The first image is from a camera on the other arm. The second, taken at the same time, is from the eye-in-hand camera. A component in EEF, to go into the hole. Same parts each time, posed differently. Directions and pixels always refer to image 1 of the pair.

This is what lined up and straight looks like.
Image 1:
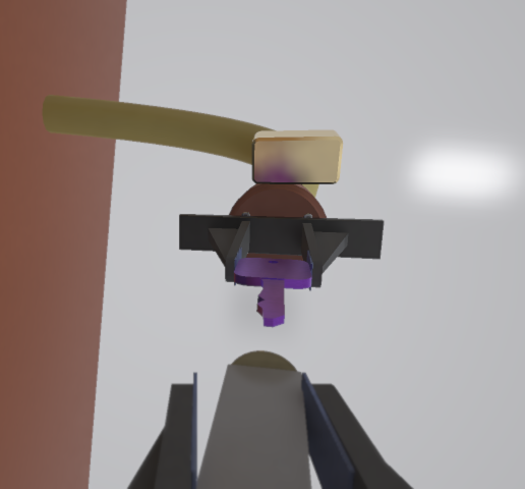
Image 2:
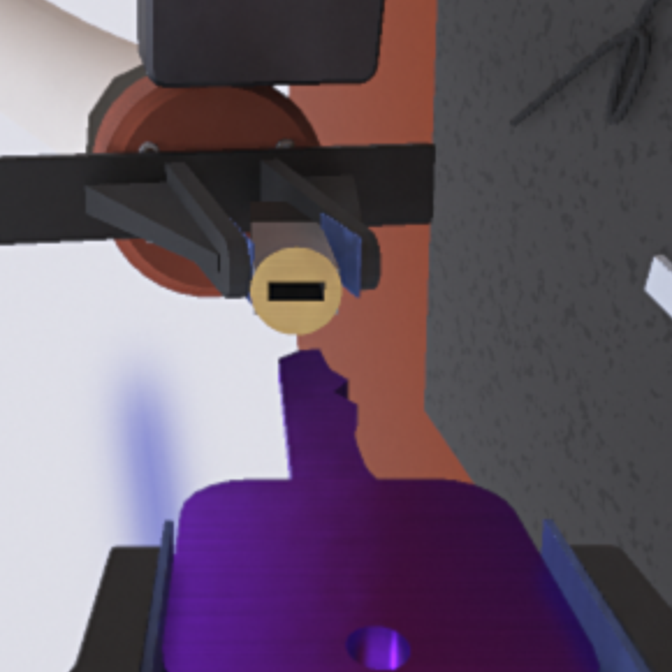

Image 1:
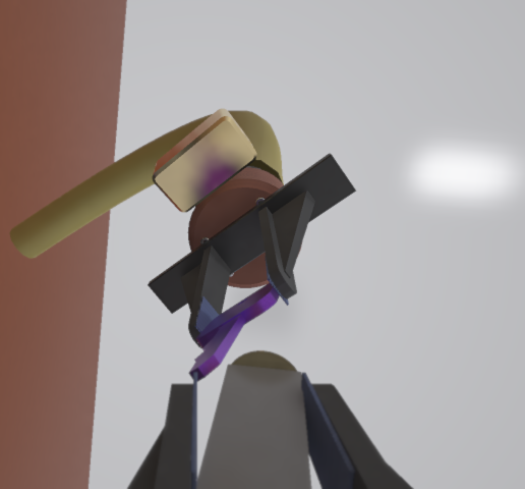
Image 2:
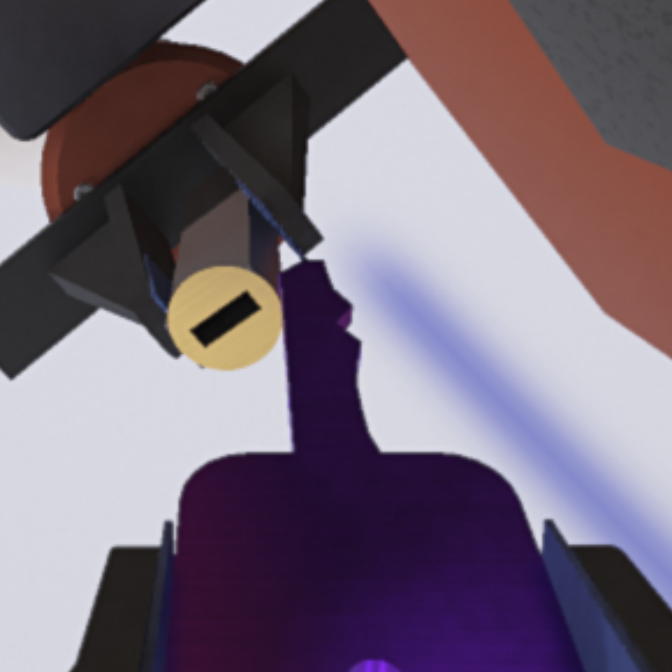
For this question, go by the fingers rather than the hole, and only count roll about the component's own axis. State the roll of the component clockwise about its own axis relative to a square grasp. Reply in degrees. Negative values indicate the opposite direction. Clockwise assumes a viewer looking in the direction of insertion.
0
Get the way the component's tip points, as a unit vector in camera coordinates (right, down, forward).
[-0.29, 0.09, -0.95]

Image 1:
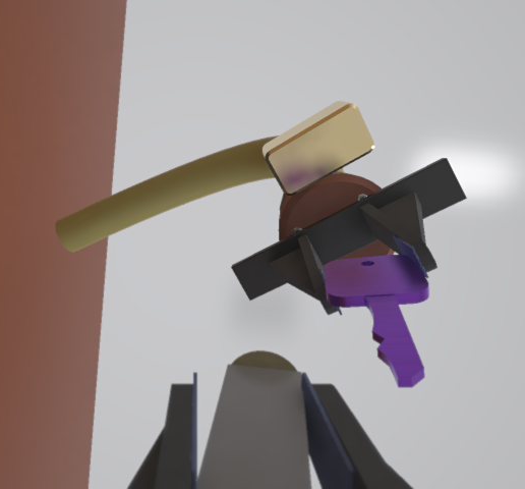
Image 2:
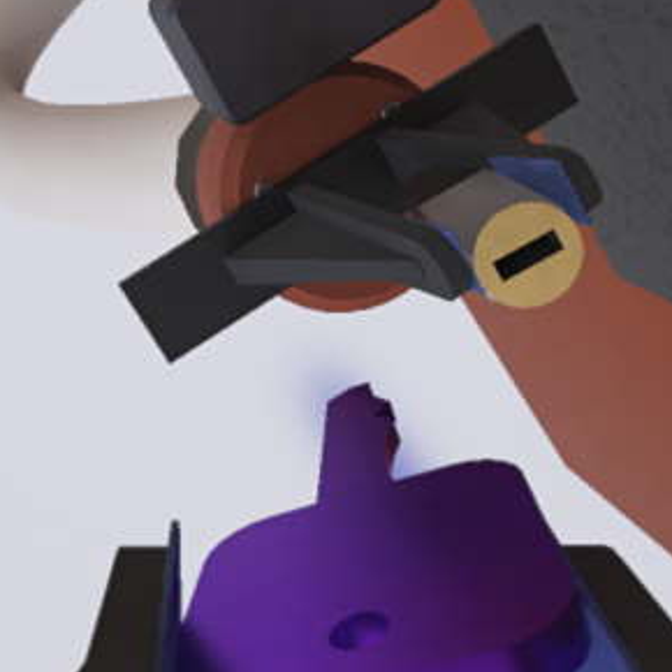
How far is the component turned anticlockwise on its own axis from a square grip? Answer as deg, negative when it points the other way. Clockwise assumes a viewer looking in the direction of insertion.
20
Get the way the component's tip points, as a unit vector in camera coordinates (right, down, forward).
[-0.26, 0.35, -0.90]

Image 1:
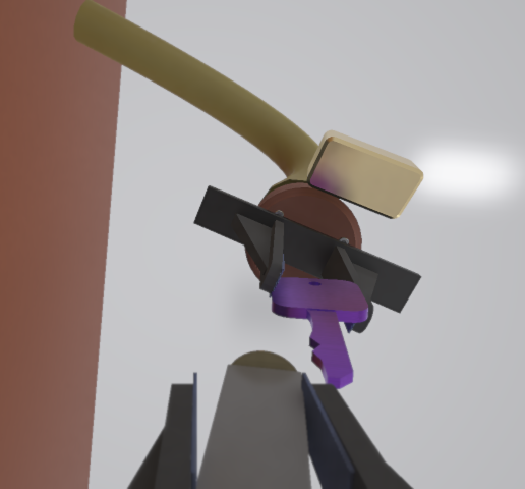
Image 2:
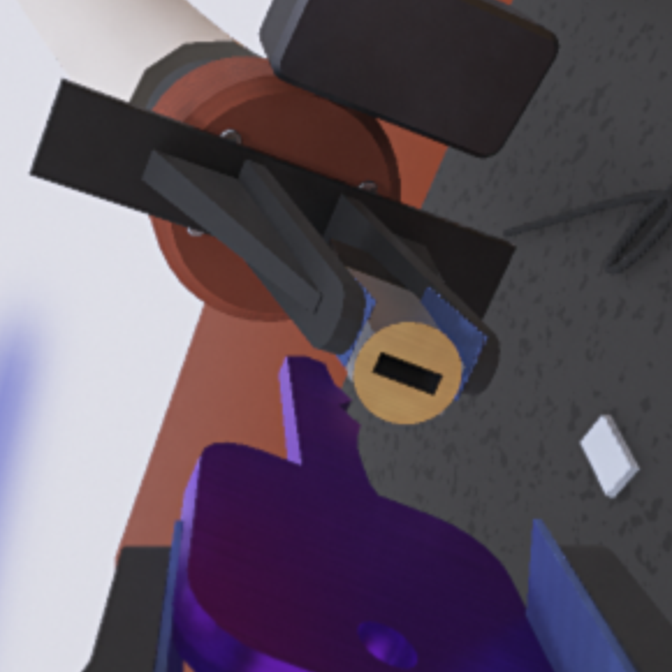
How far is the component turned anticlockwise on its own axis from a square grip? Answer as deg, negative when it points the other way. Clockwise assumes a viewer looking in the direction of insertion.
-22
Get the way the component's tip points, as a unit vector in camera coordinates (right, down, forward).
[-0.21, 0.23, -0.95]

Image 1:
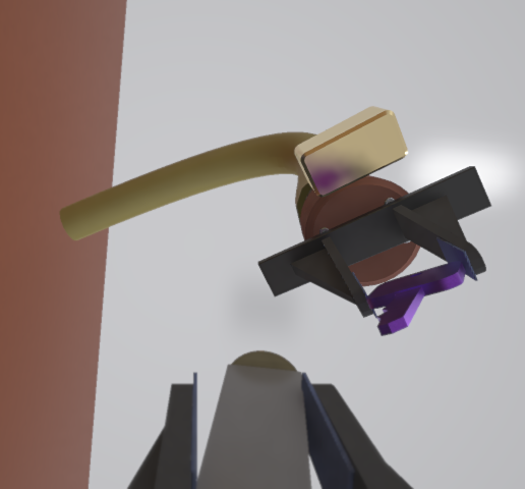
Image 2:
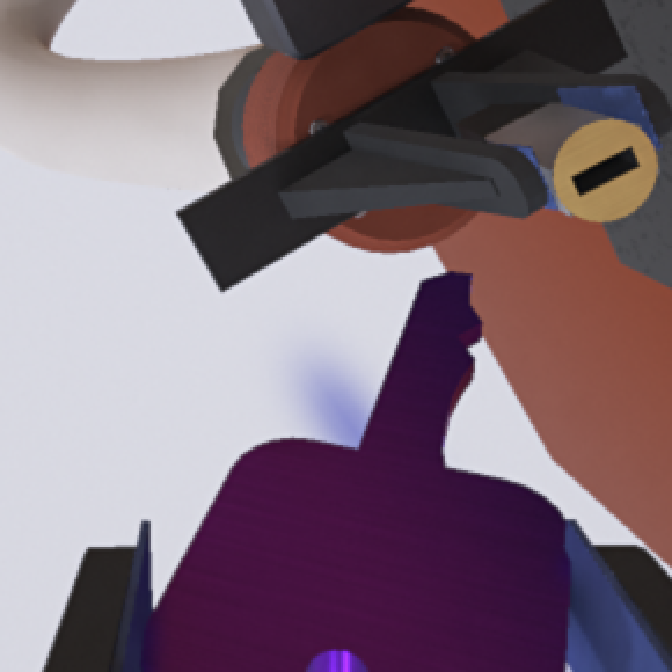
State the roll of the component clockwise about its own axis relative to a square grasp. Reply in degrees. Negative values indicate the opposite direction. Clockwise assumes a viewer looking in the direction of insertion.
-3
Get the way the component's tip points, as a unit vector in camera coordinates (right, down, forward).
[-0.59, 0.13, -0.80]
